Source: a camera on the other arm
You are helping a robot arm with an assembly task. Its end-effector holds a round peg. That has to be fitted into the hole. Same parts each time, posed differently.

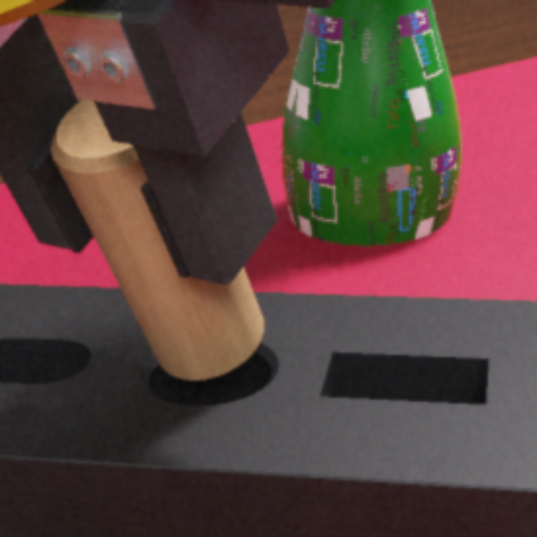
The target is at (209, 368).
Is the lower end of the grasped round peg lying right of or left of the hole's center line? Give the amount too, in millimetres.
1.3 mm right

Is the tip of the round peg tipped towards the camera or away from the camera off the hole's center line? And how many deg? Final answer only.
15° away

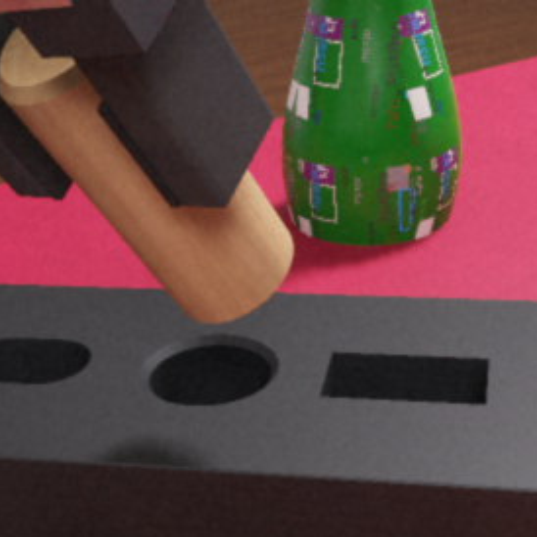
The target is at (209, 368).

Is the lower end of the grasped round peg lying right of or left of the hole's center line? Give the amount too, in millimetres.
8.6 mm right

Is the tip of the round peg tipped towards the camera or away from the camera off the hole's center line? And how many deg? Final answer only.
19° away

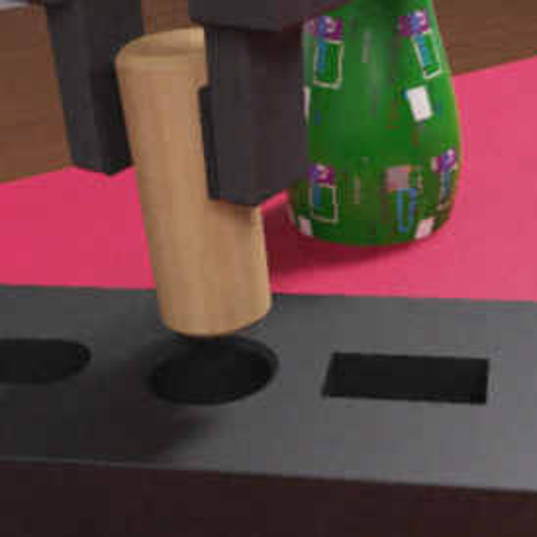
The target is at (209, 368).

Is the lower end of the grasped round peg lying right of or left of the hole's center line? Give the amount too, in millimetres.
3.2 mm right

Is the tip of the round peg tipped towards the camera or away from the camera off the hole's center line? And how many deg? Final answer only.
2° towards

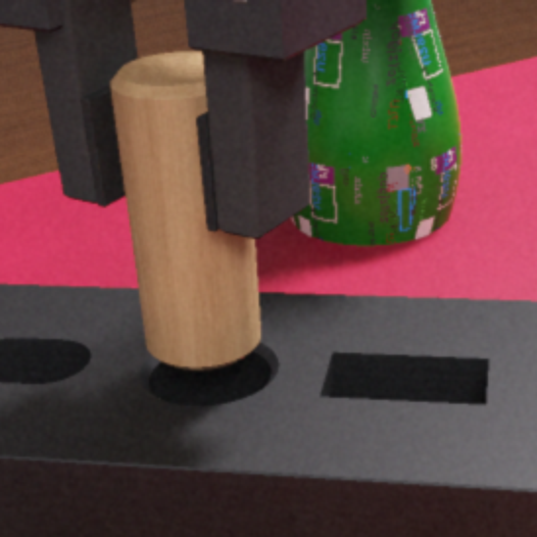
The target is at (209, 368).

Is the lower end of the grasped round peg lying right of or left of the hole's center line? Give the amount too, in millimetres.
0.6 mm left

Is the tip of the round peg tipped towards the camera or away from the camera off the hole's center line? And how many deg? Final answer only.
0°

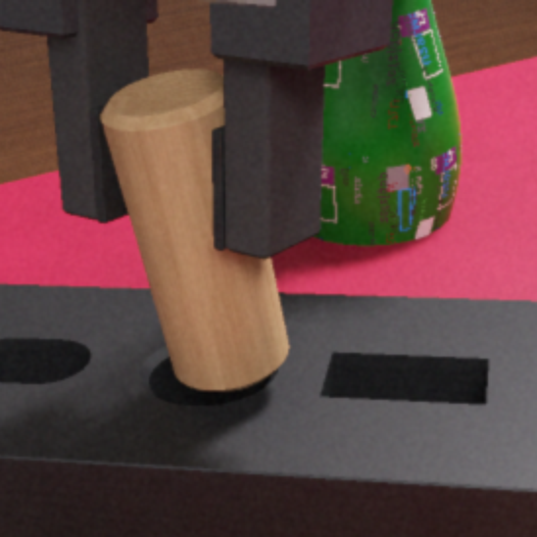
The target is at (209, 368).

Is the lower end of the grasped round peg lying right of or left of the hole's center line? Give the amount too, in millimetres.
5.7 mm right

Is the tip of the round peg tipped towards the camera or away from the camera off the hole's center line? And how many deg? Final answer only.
2° away

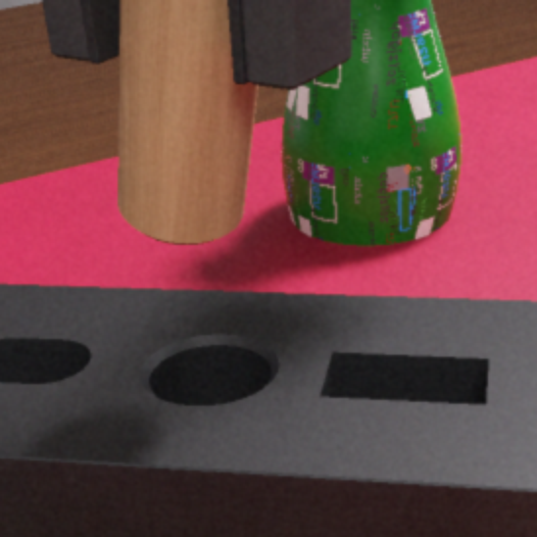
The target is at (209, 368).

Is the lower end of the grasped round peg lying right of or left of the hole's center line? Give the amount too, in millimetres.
2.6 mm left

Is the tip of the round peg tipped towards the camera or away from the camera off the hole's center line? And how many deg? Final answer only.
13° away

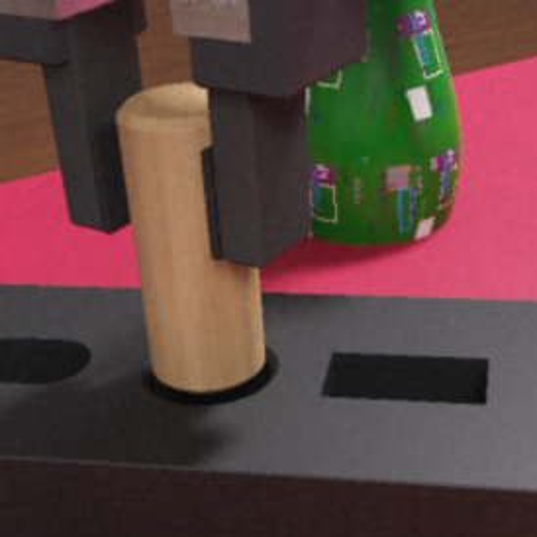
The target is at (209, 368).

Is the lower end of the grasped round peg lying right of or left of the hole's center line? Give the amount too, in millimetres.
0.0 mm

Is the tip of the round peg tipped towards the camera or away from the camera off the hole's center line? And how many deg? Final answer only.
0°

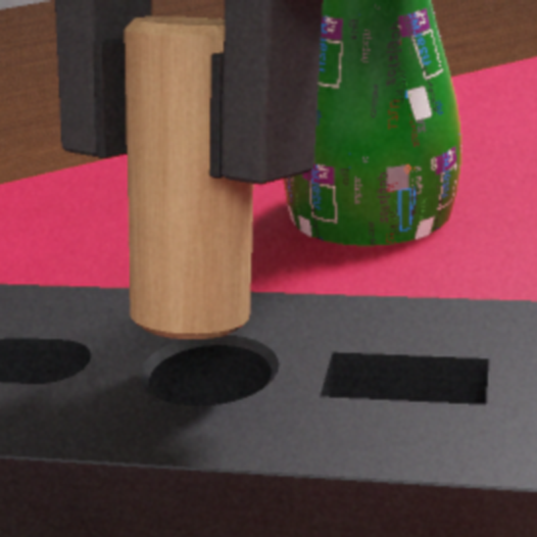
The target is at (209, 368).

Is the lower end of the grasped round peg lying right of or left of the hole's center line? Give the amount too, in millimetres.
3.4 mm left

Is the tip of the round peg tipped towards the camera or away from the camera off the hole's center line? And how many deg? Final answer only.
9° towards
